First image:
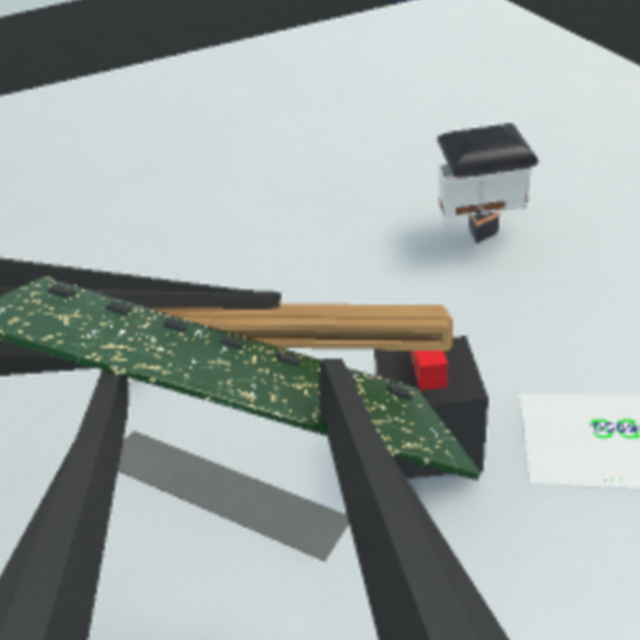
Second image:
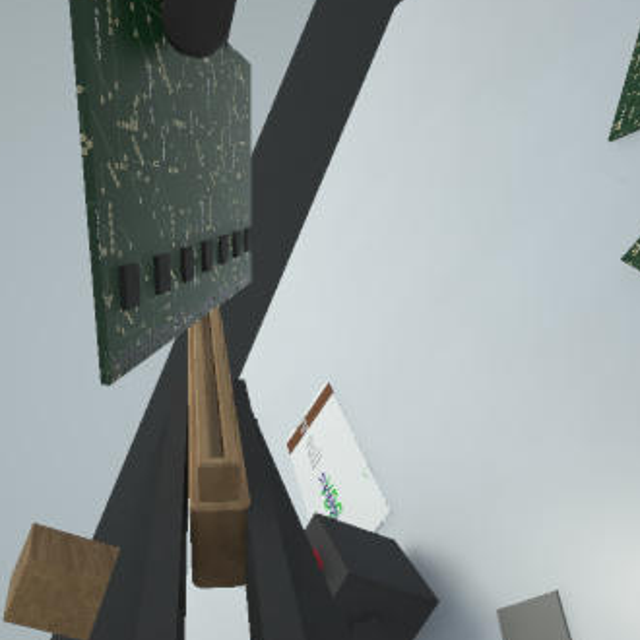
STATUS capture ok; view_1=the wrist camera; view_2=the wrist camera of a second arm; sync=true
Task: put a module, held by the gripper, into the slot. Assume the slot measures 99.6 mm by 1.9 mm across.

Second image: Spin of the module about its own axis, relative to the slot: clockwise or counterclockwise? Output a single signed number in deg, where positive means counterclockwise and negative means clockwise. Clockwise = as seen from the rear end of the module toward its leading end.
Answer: -18
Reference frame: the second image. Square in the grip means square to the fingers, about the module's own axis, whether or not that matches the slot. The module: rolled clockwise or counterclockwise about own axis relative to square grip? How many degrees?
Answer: 18° clockwise
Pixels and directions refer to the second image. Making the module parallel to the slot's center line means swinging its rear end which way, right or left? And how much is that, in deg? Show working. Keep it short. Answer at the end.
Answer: Leading end at (202, 316)
30 mm back along its center line: (198, 174)
If it were straight, that would be at (199, 175)
The difference has a component of 0.6 px left
At about 4.87 px/mm, that's 0.6 / 4.87 = 0.1 mm
Its rear end leans asin(0.1 / 30) = 0° that way
Answer: 0°
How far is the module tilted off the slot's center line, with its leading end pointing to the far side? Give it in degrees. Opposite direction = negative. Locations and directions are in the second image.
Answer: -8
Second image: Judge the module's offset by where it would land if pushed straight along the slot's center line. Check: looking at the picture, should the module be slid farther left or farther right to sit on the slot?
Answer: Farther right
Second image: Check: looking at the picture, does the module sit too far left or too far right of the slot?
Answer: Too far left
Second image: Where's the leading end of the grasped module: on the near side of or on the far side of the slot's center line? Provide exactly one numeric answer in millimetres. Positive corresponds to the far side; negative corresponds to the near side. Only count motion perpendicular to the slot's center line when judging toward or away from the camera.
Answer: -2.7
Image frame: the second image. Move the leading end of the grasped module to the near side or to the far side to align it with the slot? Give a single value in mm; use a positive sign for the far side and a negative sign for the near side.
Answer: 2.7
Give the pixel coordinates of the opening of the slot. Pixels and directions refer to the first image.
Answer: (245, 335)
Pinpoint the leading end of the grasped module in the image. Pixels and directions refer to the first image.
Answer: (231, 335)
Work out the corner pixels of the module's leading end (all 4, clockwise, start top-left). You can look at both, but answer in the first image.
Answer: (54, 279), (406, 384), (404, 390), (52, 285)
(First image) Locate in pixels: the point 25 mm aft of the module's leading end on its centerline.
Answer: (226, 357)
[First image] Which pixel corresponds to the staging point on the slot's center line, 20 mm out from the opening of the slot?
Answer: (232, 352)
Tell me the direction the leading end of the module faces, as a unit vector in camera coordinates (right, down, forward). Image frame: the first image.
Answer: [0.04, -0.23, 0.97]
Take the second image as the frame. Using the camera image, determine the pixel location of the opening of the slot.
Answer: (208, 338)
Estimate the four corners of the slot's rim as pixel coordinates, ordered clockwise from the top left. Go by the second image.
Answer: (200, 281), (206, 281), (223, 447), (211, 448)
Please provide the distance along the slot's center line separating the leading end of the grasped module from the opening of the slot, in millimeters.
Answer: 6.4
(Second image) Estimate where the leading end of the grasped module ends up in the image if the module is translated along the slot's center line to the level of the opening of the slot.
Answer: (203, 342)
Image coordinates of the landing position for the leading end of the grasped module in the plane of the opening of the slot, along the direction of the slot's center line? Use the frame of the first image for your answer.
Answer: (235, 330)
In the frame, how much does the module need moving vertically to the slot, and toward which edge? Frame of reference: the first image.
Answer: 1.2 mm, toward the bottom edge
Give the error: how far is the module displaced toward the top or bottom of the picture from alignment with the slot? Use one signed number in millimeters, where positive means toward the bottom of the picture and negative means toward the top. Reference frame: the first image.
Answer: -1.2 mm
